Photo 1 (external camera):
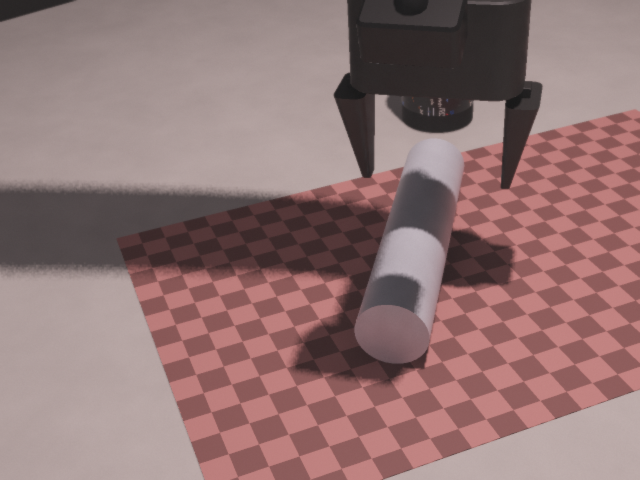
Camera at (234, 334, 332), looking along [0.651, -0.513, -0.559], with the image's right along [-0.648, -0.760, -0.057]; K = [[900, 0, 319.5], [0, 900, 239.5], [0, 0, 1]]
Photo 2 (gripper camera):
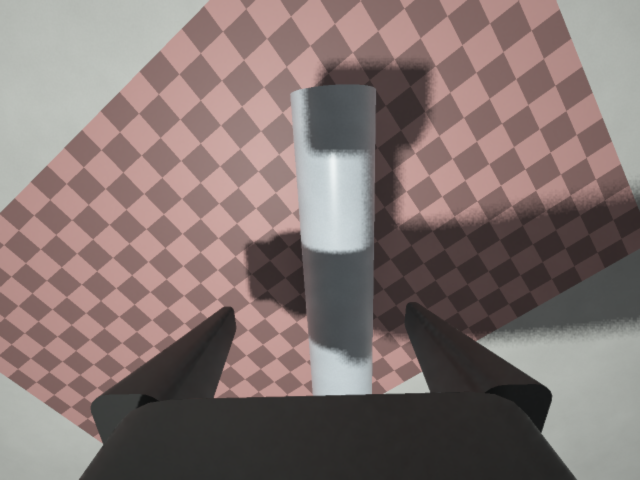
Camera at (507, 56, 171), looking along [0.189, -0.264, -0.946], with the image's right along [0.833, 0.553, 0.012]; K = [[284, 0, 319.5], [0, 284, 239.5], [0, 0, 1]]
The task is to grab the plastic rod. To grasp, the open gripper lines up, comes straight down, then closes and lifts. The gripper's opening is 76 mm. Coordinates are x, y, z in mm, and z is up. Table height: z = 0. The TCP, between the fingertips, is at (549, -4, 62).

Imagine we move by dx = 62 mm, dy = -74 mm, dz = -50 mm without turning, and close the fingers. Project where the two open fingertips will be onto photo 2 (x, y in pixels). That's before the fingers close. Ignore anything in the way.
(281, 392) and (386, 390)

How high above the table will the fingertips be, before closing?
12 mm

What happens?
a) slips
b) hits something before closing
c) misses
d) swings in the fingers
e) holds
a

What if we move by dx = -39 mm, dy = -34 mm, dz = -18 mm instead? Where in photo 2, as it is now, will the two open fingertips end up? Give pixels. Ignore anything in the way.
(145, 309) and (293, 306)

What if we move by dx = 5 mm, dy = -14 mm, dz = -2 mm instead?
(232, 342) and (394, 338)

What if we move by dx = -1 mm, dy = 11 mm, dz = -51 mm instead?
(265, 254) and (390, 252)

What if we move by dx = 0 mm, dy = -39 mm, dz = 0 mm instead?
(196, 377) and (353, 373)

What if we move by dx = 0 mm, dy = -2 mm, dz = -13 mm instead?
(240, 306) and (394, 302)

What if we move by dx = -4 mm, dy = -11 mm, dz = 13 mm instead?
(204, 353) and (389, 349)

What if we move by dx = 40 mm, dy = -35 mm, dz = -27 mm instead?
(280, 366) and (407, 363)

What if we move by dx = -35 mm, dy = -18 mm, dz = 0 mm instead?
(146, 310) and (318, 306)
